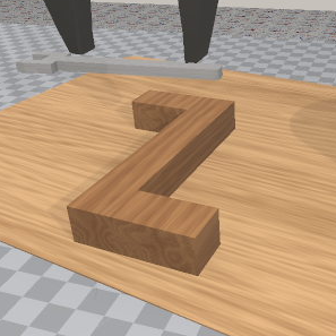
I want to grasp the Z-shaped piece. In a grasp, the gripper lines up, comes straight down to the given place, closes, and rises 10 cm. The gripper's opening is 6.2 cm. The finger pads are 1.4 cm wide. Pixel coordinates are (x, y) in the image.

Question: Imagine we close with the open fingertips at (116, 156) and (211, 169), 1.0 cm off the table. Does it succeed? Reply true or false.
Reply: true
